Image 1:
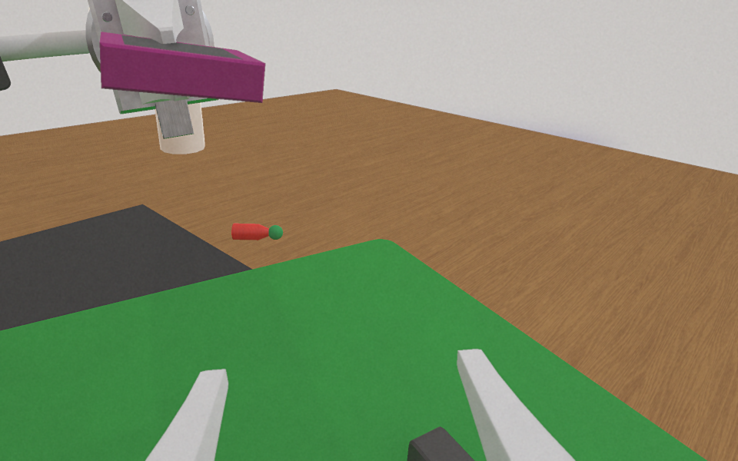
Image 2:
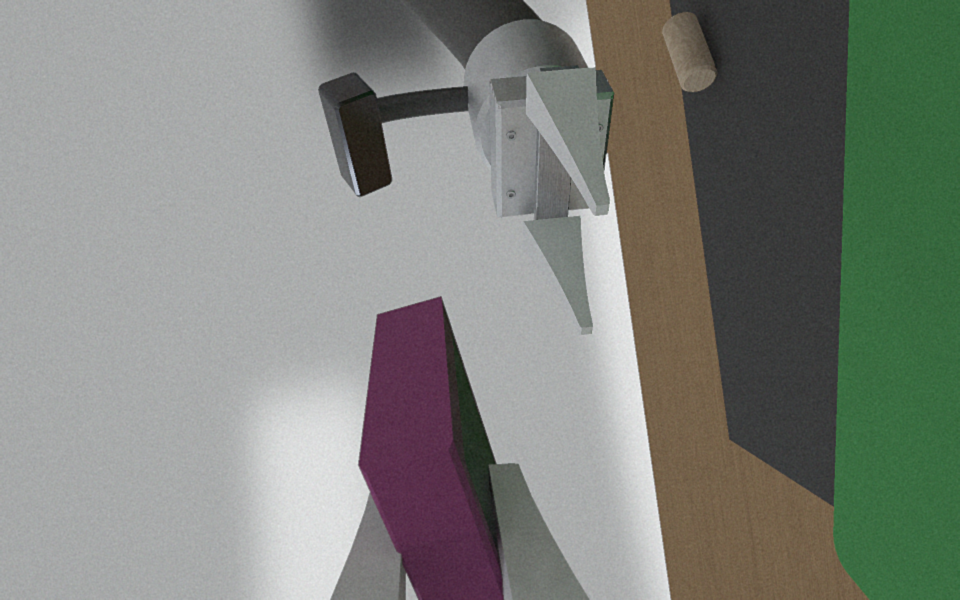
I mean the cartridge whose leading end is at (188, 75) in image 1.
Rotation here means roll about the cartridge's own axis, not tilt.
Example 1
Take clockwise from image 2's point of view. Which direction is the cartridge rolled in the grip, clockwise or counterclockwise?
counterclockwise
